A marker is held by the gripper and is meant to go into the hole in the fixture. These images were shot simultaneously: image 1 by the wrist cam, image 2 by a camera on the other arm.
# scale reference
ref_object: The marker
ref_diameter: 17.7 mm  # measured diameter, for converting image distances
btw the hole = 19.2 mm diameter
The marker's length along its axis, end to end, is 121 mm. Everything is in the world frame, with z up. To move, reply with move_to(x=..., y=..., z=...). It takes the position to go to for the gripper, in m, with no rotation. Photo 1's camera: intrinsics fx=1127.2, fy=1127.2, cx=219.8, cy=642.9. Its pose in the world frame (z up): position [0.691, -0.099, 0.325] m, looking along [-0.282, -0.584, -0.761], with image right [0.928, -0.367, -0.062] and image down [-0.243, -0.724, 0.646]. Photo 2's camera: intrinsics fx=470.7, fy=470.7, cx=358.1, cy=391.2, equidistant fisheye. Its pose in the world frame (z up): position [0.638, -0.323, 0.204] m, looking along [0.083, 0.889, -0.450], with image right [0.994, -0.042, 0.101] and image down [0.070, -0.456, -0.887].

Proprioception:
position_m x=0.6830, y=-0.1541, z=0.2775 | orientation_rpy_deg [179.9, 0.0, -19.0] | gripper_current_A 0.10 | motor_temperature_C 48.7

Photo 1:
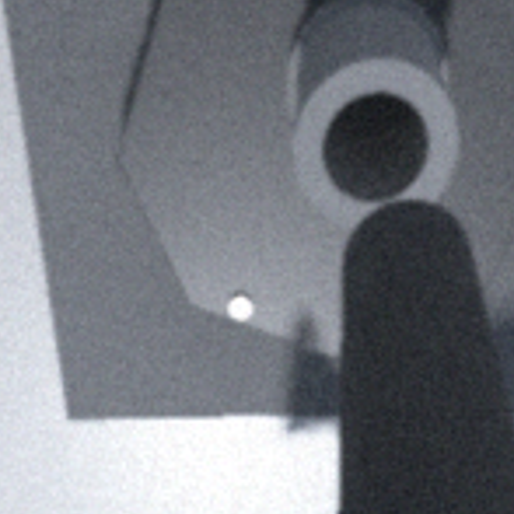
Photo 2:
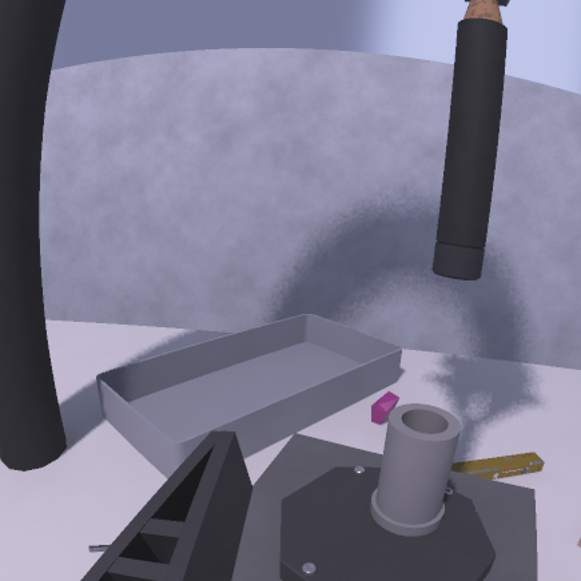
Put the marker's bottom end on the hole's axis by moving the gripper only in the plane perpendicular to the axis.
move_to(x=0.6806, y=-0.1560, z=0.2775)
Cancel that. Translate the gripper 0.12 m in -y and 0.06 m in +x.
move_to(x=0.7430, y=-0.2741, z=0.2775)
